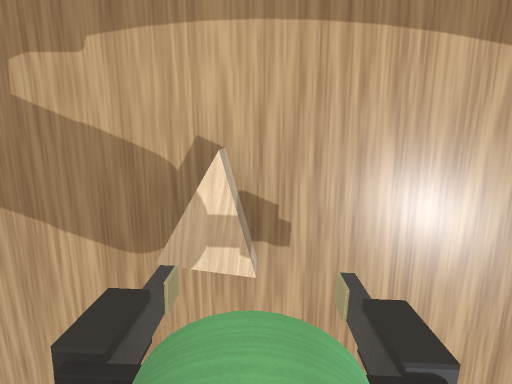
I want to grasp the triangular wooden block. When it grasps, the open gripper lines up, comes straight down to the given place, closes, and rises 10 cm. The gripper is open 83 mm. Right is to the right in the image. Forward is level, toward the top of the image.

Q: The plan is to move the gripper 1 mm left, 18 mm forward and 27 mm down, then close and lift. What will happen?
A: A finger hits the triangular wooden block on the way in.
